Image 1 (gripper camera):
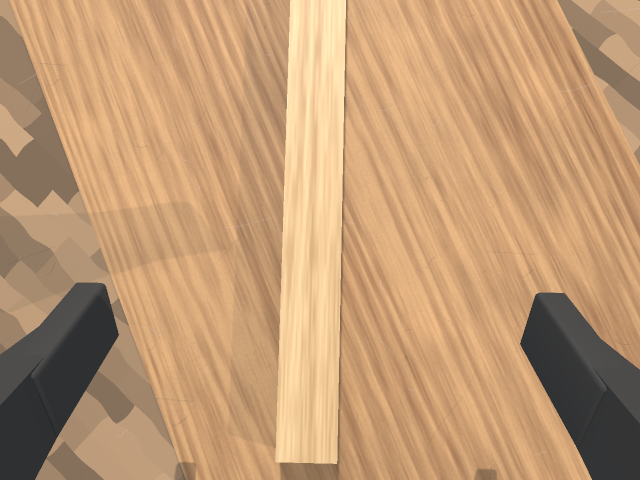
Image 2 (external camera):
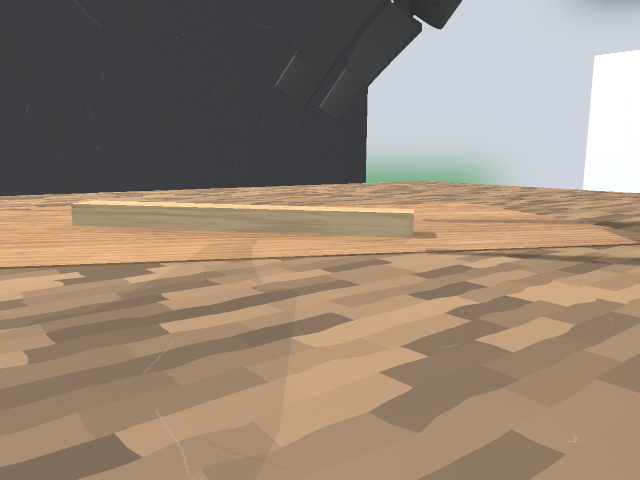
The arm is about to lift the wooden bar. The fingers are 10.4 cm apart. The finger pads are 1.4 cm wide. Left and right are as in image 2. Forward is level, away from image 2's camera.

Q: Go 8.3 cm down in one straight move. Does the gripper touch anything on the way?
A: Yes
